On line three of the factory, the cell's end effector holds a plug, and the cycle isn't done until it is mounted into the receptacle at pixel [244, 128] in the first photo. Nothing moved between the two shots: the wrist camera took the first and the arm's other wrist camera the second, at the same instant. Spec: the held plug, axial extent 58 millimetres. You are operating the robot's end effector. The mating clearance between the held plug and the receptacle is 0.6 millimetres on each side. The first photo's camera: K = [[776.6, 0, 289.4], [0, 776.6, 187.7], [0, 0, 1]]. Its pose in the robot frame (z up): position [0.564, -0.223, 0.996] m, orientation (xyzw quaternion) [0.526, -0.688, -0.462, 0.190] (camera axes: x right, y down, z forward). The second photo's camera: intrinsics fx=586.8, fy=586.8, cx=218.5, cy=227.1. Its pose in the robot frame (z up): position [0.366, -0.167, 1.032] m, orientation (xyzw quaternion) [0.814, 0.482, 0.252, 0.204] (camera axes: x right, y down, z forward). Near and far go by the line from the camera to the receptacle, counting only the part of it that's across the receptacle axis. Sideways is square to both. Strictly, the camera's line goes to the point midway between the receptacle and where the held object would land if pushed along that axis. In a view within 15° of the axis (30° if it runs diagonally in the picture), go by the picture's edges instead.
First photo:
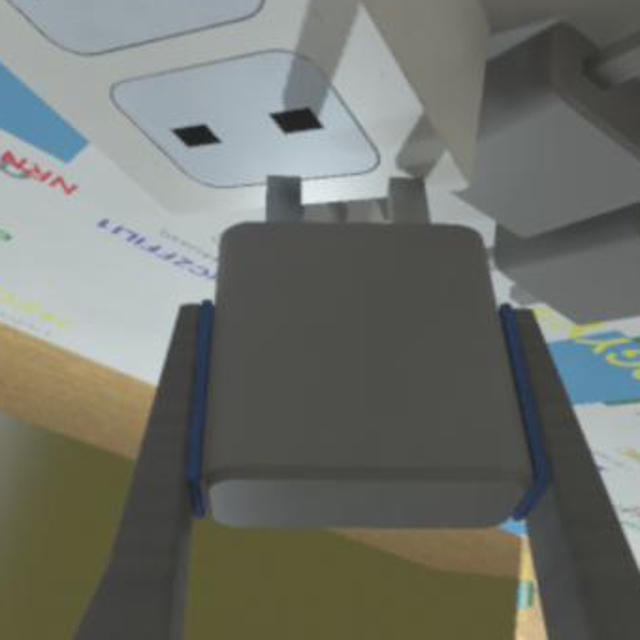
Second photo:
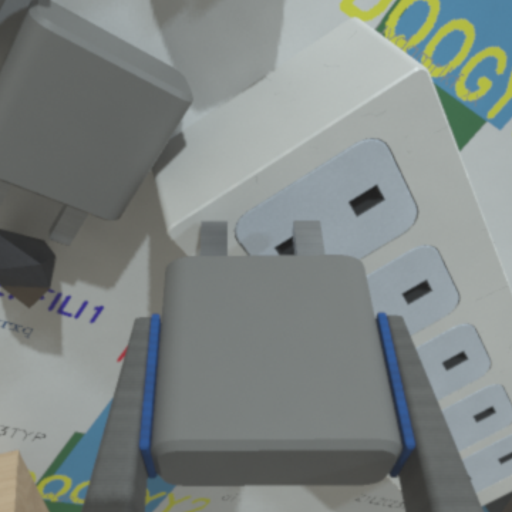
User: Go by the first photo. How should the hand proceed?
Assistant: Tilt the plug's back end 11° left and 13° to the far side, pivoting on its tip. Turn it 29° counterclockwise, as seen from its back end. Shift the plug 20.0 mm left and 3.0 mm to the near side. Then guide it straight in.
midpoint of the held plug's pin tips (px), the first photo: x=344, y=182
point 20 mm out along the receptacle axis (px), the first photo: x=214, y=224
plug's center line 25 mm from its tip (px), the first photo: x=351, y=297
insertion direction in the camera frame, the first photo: [0.22, -0.84, 0.50]
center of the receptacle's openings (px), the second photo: x=329, y=223
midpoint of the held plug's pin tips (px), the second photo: x=260, y=225
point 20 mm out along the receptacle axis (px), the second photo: x=360, y=273
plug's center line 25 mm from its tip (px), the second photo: x=265, y=311
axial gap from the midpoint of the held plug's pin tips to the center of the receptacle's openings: 3.4 mm
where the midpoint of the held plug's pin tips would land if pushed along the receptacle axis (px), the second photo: x=256, y=217
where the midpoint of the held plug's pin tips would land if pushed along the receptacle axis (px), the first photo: x=348, y=166

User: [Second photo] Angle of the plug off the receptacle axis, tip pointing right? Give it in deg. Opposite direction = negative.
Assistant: 16

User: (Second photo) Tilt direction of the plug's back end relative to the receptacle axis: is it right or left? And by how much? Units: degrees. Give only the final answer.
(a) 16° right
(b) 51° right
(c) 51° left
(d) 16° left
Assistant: d

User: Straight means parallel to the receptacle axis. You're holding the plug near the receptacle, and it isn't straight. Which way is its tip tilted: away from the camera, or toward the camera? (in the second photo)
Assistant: toward
